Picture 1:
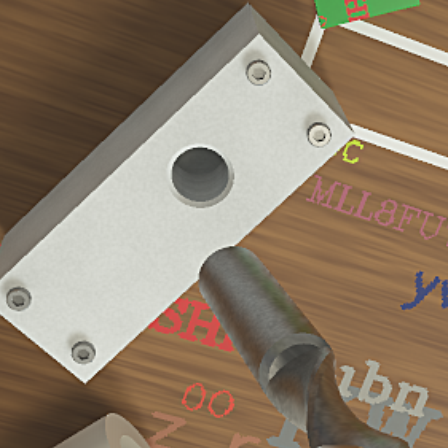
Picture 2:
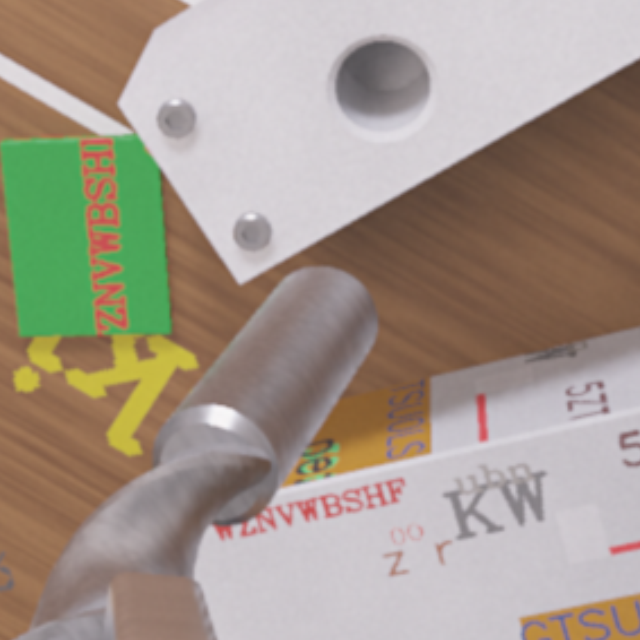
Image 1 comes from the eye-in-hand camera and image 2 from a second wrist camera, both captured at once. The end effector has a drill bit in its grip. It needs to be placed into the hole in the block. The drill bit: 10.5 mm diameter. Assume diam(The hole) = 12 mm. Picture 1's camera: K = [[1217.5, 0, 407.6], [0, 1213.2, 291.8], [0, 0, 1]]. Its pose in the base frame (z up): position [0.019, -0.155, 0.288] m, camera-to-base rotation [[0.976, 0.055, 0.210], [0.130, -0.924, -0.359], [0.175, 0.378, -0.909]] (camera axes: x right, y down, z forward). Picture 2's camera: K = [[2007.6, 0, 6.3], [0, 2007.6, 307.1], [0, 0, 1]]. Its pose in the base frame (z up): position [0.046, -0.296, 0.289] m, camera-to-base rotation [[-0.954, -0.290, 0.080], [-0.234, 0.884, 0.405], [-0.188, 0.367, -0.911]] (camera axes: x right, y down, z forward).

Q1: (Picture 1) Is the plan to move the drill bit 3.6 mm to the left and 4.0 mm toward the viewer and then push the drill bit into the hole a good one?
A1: No. That move goes the wrong way. Swing the drill bit's rear end 12° to the left, pivoting on its leading end. Shift the drill bit 3.6 mm to the left and 4.0 mm away from the viewer. Then slide it straight in.
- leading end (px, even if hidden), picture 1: (229, 275)
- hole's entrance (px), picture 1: (200, 176)
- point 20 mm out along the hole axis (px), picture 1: (202, 206)
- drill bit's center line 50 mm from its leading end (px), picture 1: (329, 414)
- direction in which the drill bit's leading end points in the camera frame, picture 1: [-0.37, -0.35, 0.86]
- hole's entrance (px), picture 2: (382, 88)
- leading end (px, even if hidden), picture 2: (326, 315)
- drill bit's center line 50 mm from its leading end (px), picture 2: (161, 539)
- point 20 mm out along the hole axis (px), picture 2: (379, 134)
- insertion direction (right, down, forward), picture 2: [0.19, -0.37, 0.91]
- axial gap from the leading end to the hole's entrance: 68.2 mm
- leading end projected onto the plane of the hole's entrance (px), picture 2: (349, 115)
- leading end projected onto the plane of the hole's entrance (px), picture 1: (216, 156)
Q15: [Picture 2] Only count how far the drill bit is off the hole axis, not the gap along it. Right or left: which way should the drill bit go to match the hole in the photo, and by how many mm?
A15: Right, 3.9 mm
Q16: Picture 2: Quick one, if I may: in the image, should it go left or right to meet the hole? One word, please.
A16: right
